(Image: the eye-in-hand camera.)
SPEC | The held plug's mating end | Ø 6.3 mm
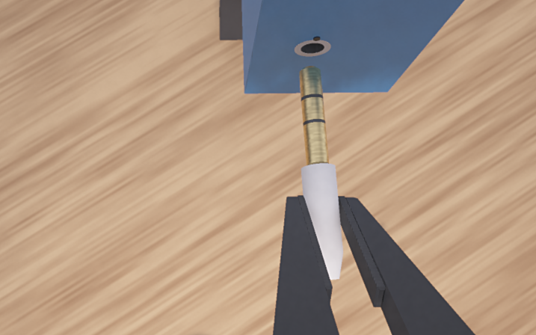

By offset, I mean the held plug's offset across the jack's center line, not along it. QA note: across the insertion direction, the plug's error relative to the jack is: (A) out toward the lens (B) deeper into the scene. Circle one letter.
B

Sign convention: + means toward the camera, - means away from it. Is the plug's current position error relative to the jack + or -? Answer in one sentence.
The error is -.

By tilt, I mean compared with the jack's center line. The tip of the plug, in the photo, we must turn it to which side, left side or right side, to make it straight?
right

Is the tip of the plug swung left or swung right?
It's swung left.
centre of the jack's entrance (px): (312, 48)
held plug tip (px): (309, 68)
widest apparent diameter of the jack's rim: 24 px
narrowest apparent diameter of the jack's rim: 10 px
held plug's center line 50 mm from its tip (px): (324, 237)
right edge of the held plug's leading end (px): (317, 68)
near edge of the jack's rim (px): (312, 42)
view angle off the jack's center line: 64°
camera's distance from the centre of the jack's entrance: 17.3 cm
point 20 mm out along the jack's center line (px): (315, 114)
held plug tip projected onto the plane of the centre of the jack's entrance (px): (308, 54)
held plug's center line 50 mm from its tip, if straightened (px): (317, 237)
